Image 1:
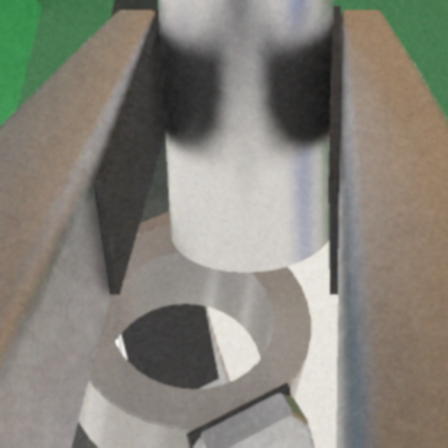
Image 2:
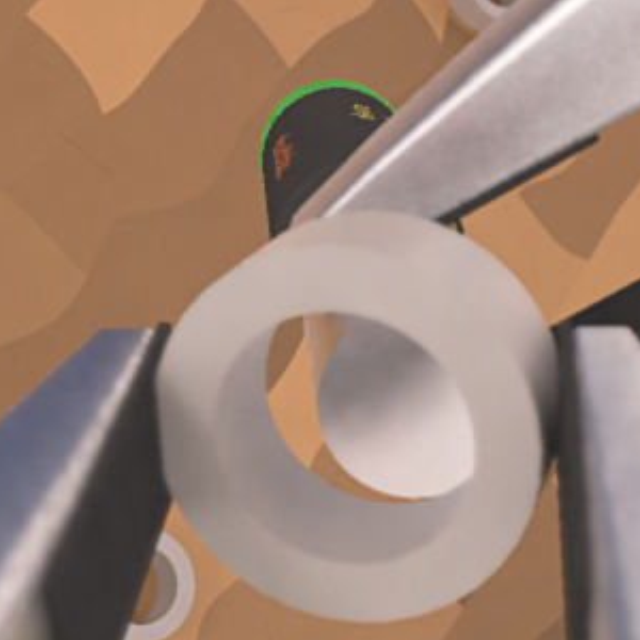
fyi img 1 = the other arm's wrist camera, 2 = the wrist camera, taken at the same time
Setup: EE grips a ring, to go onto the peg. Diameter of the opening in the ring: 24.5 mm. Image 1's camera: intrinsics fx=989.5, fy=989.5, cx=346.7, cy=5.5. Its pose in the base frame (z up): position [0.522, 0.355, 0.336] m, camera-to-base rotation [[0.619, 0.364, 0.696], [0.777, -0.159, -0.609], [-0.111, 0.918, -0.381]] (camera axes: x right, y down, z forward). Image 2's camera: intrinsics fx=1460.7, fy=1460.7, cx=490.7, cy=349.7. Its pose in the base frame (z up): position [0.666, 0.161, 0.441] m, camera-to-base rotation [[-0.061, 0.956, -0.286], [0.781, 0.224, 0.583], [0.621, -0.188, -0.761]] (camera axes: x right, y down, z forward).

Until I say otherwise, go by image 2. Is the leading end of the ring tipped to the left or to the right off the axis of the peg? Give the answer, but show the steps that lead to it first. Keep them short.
Leading end at [383, 390]
10 mm back along its center line: [354, 426]
If it were straight, that would be at [393, 427]
The difference has a component of 37.8 px to the left
At about 10.88 px/mm, that's 37.8 / 10.88 = 3.5 mm
Its rear end leans asin(3.5 / 10) = 20° that way, so its leading end points to the right
Answer: Right
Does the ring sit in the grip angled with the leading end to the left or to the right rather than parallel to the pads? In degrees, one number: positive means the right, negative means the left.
11
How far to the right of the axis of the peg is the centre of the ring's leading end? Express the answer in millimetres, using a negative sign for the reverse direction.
-3.6
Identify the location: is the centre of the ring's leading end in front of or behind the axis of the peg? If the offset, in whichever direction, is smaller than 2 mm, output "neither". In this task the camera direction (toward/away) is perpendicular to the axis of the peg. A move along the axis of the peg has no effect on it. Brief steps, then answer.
Image 2: leading end at [383, 390], peg at [422, 401]
Image 1: leading end at [194, 316], peg at [252, 227]
Let g be the gap along the axis, d the offset away from image 2's camera, and s the offset to the right in image 2
s ≈ -3.6 mm
In image 2 it looks -2.4 mm out along the axis: 0.37 g + 0.93 d + 0.03 s = -2.4
In image 1 it looks 12.8 mm out along the axis: 0.86 g - 0.08 d + 0.5 s = 12.8
Solving: g = 16.1 mm, d = -8.9 mm
Answer: In front
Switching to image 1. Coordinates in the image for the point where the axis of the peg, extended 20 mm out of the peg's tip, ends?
[256, 343]
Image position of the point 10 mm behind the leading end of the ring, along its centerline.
[187, 354]
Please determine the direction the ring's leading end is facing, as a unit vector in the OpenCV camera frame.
[0.19, -0.79, -0.58]
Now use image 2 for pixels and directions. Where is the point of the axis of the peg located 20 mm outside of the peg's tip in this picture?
[448, 471]
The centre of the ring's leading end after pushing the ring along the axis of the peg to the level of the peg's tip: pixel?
[368, 339]
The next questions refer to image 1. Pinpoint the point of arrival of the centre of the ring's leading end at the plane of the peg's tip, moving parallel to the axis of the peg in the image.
[189, 222]
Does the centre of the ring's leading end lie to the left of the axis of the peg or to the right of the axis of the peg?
Left
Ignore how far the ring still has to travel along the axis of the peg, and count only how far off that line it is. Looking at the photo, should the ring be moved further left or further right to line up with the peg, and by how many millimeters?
Further right, 9.2 mm
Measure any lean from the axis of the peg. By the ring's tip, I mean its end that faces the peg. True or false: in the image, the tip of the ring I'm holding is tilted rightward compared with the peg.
True
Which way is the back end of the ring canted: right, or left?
It's canted left.
